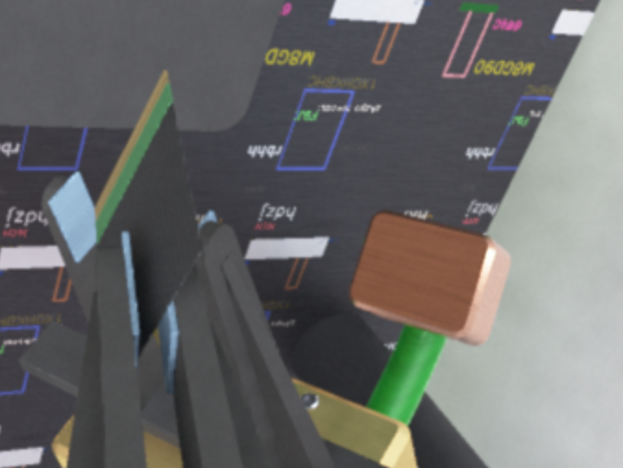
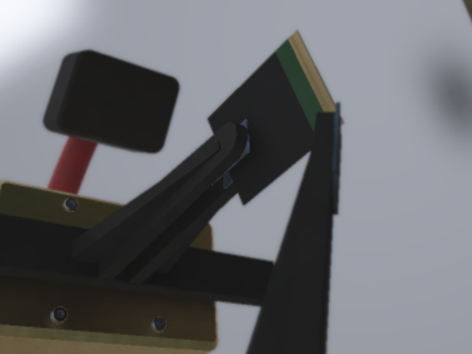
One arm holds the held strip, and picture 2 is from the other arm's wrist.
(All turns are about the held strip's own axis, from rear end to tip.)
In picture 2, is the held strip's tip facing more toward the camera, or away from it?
Toward
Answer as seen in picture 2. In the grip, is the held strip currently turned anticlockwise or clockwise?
Anticlockwise
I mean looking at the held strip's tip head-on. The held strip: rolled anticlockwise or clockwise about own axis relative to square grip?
Anticlockwise
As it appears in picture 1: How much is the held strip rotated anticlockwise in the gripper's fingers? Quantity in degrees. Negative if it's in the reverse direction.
-21
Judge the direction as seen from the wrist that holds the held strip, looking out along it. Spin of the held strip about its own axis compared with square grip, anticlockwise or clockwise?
Clockwise
